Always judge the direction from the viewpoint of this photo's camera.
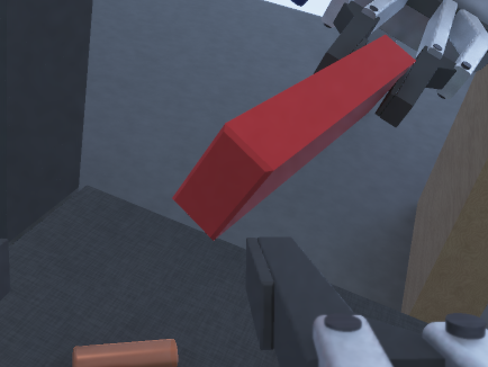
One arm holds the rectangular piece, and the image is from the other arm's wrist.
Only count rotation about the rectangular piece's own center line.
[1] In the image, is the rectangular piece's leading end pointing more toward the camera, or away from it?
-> toward
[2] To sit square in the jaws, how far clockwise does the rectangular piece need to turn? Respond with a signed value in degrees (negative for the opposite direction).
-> -7
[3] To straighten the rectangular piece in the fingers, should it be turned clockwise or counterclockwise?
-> counterclockwise
